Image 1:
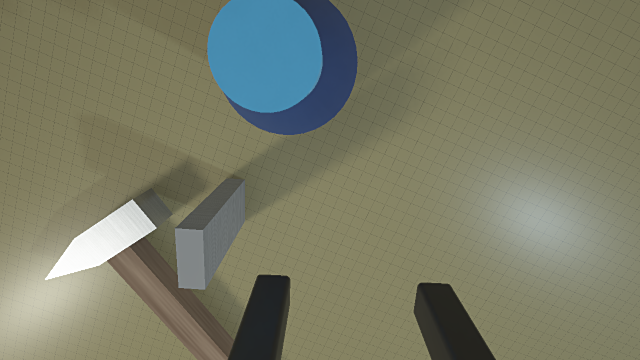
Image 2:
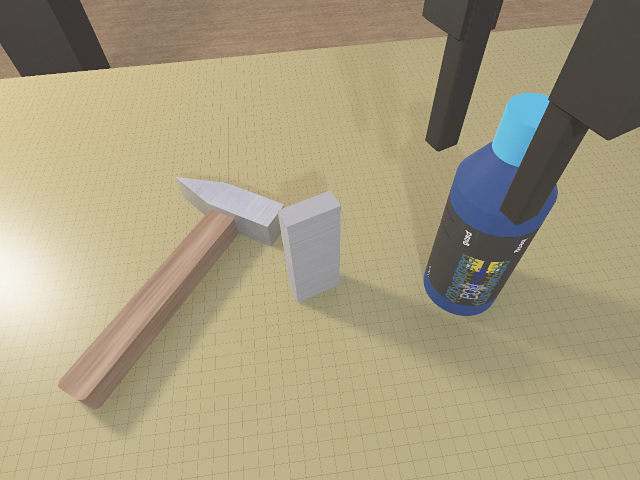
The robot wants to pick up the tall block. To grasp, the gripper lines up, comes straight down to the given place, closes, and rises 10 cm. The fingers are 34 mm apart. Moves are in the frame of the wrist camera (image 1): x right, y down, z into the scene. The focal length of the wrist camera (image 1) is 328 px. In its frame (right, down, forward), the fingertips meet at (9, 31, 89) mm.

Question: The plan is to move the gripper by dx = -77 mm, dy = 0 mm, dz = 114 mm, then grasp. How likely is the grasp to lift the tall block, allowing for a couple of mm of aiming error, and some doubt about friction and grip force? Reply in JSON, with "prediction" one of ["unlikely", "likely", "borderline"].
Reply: {"prediction": "likely"}

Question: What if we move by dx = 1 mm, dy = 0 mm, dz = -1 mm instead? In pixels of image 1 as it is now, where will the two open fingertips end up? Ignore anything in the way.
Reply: (292, 292) and (417, 298)

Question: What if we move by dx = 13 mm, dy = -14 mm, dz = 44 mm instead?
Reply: (332, 221) and (415, 225)

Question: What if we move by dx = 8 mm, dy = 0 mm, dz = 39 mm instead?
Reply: (320, 257) and (406, 262)

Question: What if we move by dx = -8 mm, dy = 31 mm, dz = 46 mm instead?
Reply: (280, 328) and (363, 332)

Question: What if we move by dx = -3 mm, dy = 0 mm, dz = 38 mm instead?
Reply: (290, 257) and (377, 262)

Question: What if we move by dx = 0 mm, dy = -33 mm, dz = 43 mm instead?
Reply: (300, 174) and (383, 178)

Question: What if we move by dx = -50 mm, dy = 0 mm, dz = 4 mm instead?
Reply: (115, 286) and (234, 292)

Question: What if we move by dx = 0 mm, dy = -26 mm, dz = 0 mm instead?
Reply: (289, 195) and (414, 201)
